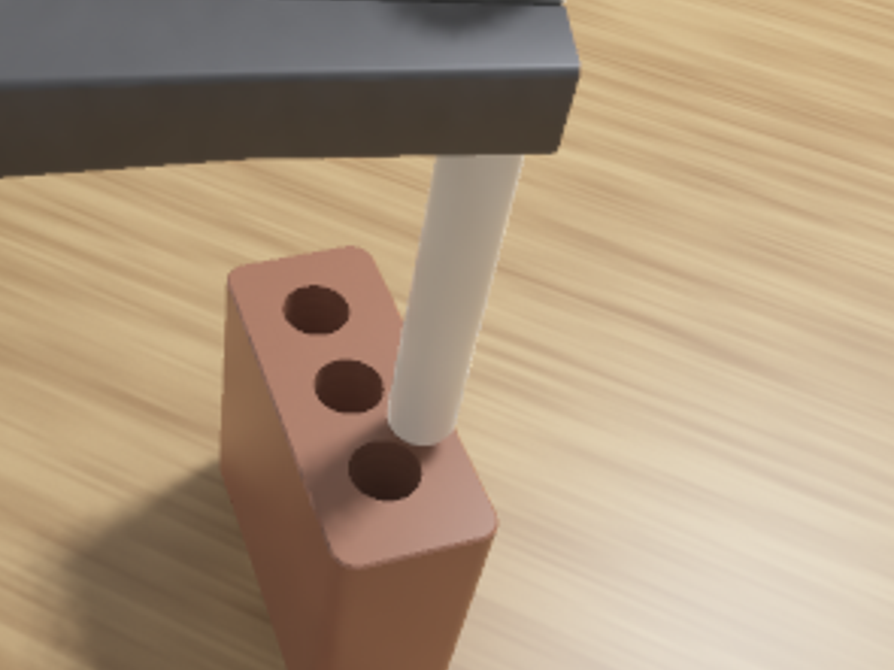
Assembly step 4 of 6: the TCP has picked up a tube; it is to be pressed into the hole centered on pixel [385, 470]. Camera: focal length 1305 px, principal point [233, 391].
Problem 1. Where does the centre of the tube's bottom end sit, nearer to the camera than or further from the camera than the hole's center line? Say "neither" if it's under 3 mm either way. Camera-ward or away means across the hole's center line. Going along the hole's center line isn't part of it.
further
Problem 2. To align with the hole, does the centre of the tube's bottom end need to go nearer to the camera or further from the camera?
nearer
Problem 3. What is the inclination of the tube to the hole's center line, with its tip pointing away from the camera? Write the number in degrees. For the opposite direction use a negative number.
-2
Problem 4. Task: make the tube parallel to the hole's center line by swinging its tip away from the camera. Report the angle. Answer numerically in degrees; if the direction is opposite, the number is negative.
2
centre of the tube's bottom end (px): [420, 421]
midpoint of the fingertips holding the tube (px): [541, 5]
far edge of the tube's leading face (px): [425, 398]
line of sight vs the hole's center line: 36°
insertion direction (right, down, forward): [-0.03, 0.62, 0.78]
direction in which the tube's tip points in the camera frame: [-0.03, 0.65, 0.76]
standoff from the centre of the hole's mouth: 0.26 cm
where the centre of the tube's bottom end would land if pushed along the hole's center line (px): [417, 432]
